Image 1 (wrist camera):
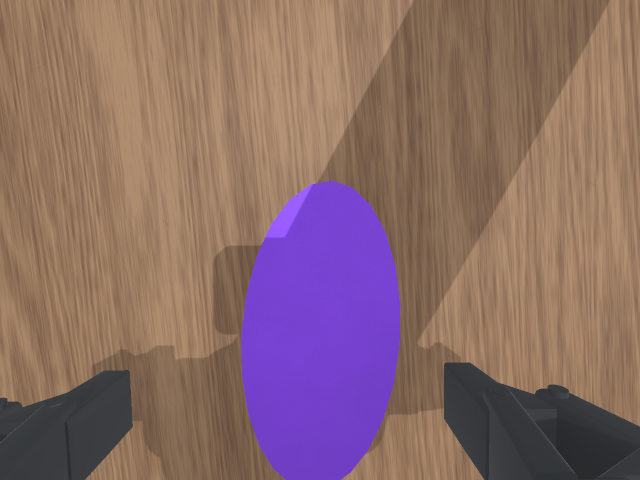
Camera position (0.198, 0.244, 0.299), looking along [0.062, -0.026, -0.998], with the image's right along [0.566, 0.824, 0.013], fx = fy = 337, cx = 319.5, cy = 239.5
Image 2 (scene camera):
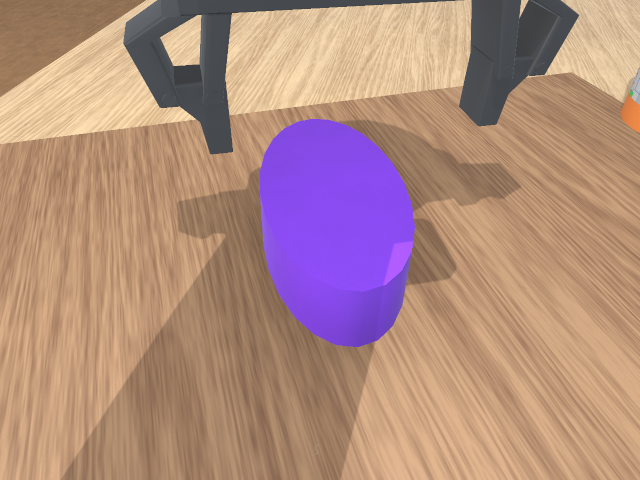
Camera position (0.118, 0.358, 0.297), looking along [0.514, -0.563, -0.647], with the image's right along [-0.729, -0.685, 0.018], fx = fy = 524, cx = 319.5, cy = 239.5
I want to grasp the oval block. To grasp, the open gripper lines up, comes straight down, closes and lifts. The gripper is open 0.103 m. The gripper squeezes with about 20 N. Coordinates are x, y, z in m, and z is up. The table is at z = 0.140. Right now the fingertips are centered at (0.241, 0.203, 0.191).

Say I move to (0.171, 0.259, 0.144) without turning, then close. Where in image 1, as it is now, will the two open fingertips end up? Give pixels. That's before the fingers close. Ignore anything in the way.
(195, 150) and (422, 147)

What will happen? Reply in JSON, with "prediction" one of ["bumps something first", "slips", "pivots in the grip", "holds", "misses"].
{"prediction": "misses"}

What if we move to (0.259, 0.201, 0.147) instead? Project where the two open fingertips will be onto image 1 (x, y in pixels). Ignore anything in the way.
(201, 381) and (423, 376)
